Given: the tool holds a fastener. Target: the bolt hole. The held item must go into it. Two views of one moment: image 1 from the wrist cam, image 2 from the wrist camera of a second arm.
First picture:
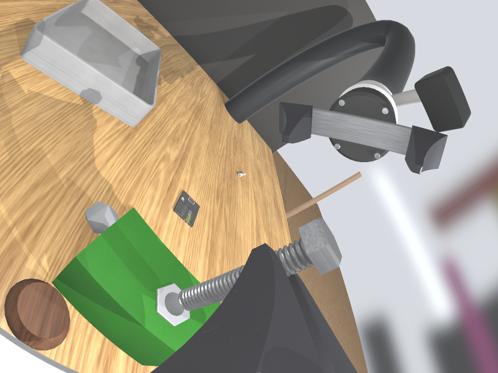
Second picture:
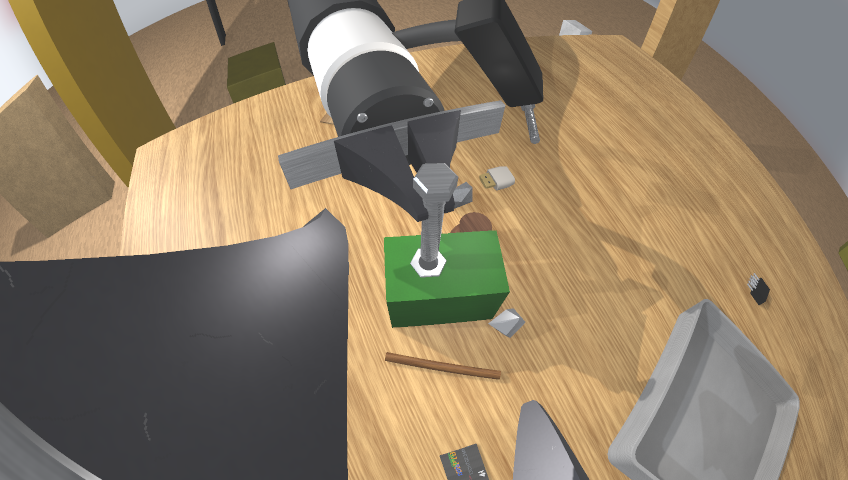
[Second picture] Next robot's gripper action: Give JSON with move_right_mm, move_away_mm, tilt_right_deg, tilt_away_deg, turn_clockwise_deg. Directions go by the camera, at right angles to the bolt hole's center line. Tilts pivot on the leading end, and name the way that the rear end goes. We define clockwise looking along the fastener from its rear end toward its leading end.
{"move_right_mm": -0.1, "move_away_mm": 0.0, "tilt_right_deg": 0, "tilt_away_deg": 0, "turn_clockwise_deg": 0}
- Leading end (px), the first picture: [186, 300]
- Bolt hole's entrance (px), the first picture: [174, 303]
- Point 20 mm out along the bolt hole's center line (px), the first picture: [205, 294]
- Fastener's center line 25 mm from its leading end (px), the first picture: [231, 284]
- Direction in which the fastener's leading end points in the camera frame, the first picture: [-0.79, 0.50, 0.35]
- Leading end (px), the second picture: [429, 254]
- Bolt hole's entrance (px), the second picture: [428, 261]
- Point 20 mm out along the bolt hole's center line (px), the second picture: [429, 243]
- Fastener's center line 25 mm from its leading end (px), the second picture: [431, 229]
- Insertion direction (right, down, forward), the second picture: [-0.02, 0.51, 0.86]
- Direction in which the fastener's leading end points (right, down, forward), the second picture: [-0.03, 0.51, 0.86]
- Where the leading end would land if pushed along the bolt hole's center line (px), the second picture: [428, 261]
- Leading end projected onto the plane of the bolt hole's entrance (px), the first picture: [174, 303]
